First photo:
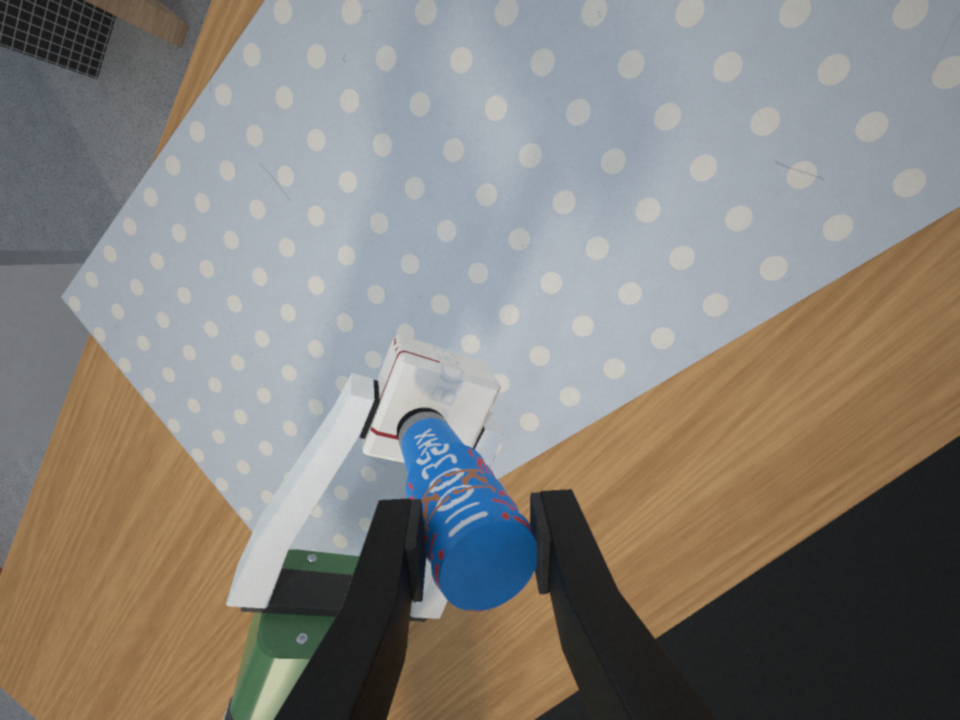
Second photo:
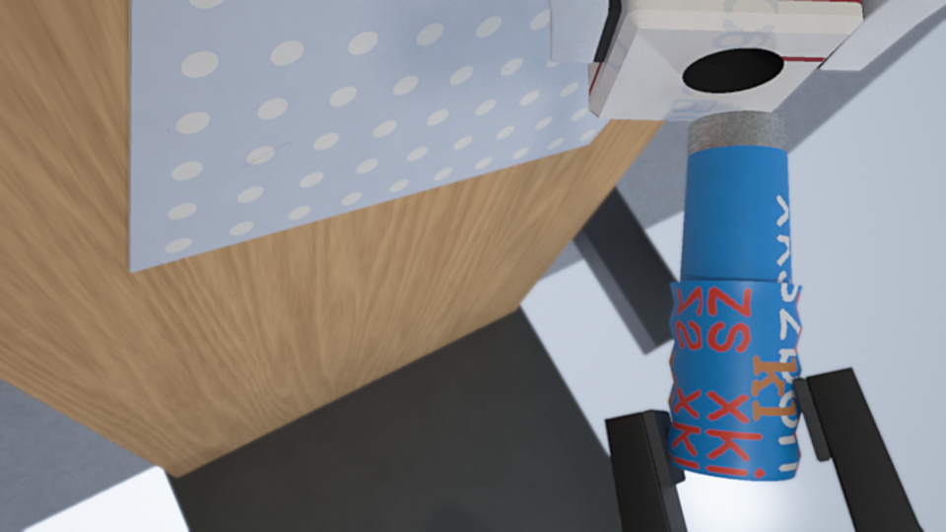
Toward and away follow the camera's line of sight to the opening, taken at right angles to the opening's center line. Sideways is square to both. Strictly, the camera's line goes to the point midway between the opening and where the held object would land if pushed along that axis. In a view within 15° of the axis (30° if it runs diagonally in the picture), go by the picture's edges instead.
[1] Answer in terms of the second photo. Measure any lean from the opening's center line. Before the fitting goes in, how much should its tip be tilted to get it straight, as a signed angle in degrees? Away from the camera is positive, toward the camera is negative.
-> +7°

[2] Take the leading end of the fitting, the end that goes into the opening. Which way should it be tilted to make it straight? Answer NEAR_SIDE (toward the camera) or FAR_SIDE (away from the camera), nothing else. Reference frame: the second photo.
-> FAR_SIDE

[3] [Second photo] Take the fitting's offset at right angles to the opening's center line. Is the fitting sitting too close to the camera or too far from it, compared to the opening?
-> Too far

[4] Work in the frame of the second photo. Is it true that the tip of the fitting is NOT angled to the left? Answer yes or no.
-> yes
